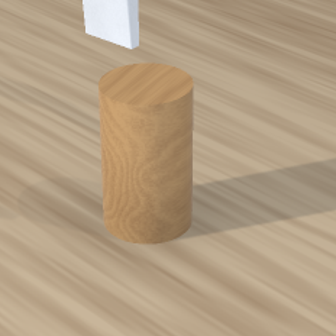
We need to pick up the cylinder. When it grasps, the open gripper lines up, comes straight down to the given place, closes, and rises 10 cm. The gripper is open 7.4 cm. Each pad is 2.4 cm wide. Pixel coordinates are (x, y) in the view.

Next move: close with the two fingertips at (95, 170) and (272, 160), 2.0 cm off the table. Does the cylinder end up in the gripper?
Yes
